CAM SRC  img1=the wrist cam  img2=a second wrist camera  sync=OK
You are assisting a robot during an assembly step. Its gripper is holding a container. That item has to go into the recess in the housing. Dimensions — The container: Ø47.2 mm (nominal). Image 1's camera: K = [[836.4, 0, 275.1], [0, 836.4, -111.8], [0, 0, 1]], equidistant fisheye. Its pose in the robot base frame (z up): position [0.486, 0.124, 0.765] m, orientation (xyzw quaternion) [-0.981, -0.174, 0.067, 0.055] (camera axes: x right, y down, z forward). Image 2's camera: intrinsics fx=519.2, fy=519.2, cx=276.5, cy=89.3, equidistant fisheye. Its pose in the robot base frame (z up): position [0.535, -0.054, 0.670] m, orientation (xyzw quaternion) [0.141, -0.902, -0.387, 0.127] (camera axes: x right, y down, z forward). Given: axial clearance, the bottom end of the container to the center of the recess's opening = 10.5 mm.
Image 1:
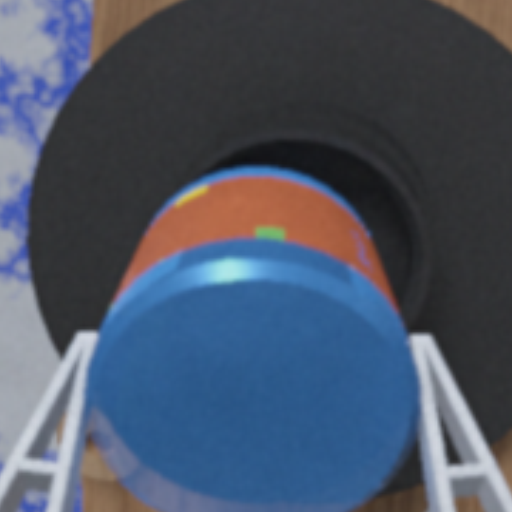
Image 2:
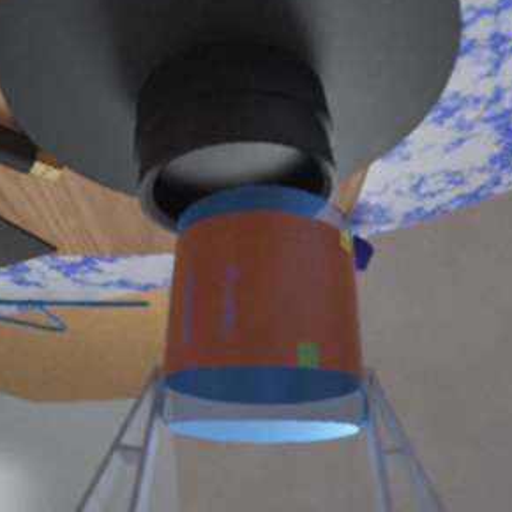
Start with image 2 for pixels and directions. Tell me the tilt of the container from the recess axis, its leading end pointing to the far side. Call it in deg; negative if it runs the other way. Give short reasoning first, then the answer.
If it were straight, the container would be seen about 63° from end-on
It's seen about 61° from end-on
Its tail end leans 63 - 61 = 2° to the near side, so its leading end points to the far side
Answer: +2
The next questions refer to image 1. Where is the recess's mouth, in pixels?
[293, 262]
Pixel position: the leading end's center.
[257, 278]
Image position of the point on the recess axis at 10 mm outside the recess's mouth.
[289, 277]
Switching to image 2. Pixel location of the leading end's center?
[264, 229]
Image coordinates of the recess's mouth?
[239, 199]
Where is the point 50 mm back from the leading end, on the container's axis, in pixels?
[262, 411]
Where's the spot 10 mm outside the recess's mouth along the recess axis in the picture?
[242, 230]
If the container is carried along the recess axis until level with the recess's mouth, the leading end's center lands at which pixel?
[260, 197]
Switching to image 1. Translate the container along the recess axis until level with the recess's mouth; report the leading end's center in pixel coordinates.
[264, 262]
